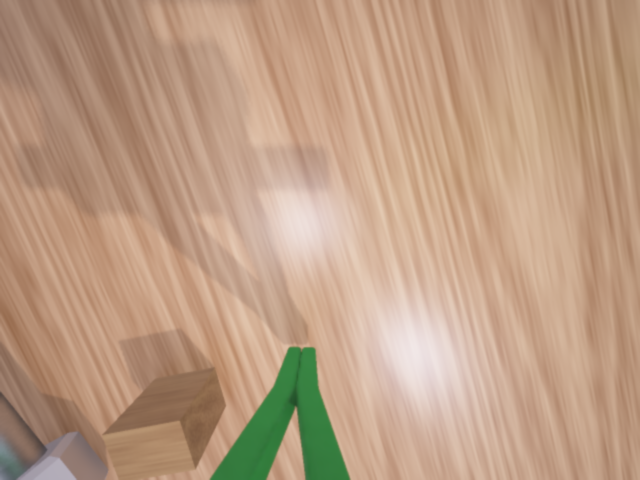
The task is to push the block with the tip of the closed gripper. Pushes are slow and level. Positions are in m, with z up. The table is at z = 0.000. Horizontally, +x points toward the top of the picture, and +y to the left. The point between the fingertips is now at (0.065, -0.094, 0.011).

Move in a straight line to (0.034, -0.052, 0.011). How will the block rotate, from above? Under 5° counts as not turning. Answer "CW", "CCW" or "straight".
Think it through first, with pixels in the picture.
The push goes from (301, 358) to (212, 418).
In the picture, it goes mostly left.
The center of mass is at (172, 418). Projected to the push's height, it's at (180, 407).
The push's line passes below the center of mass.
Pushing left, below the center of mass, turns it clockwise.
Answer: CW
